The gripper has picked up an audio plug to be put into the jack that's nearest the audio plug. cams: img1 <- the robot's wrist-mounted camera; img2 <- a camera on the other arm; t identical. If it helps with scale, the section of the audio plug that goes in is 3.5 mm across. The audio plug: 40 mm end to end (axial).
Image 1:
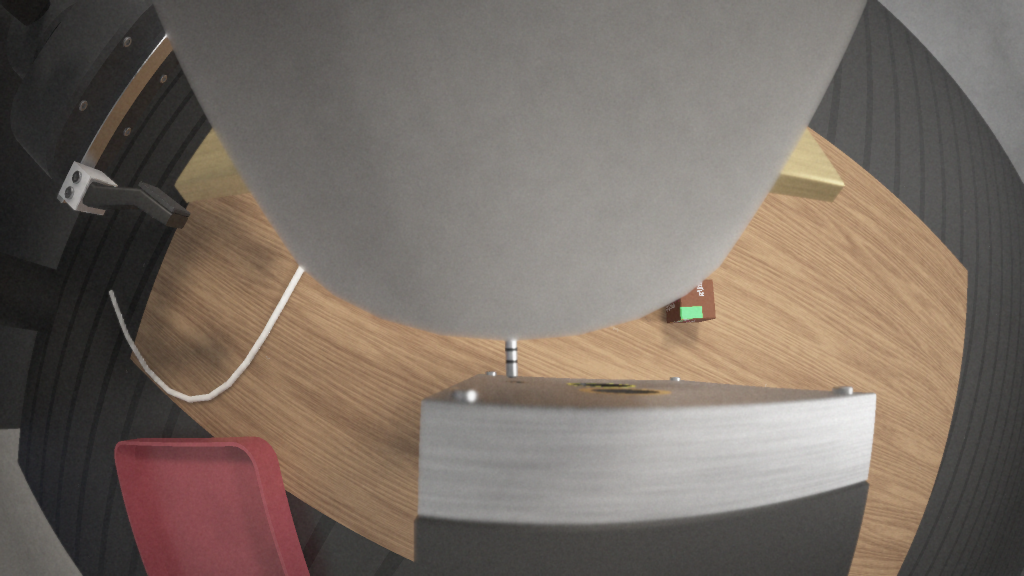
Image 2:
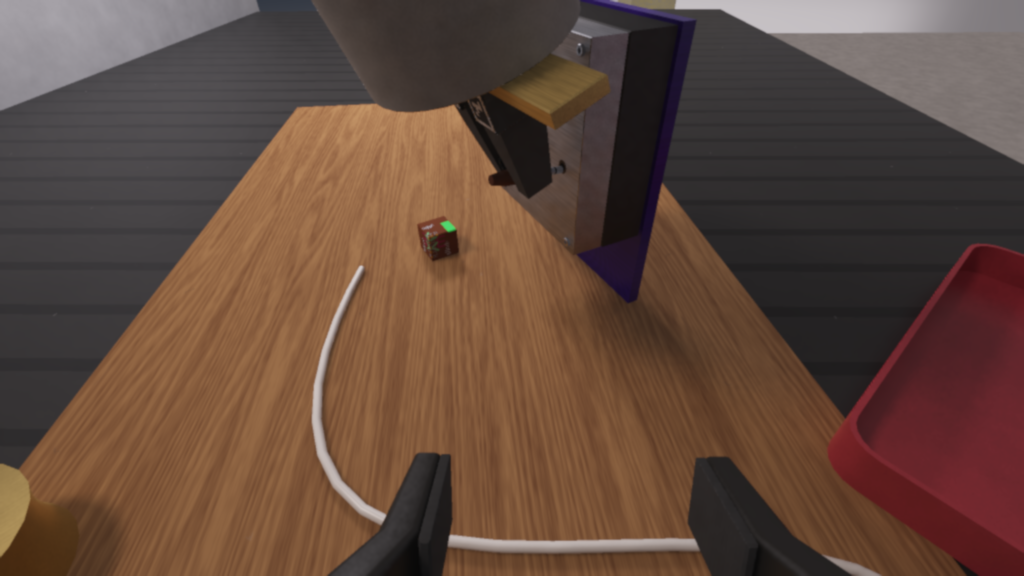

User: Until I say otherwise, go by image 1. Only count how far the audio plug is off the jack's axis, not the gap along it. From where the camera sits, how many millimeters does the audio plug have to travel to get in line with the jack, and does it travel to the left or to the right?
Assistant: 1.5 mm, to the right

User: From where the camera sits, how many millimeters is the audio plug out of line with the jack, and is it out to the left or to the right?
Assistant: 1.5 mm, to the left

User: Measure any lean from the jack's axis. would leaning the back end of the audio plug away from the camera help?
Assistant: yes

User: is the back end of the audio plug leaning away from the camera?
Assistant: no

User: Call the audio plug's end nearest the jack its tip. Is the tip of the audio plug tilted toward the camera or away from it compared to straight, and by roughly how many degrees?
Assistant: Away from the camera, 7.5°

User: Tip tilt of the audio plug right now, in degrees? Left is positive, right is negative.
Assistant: -4.8°

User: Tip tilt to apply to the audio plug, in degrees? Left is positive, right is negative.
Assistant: +4.8°

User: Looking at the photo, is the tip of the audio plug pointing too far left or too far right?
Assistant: It's pointing too far right.
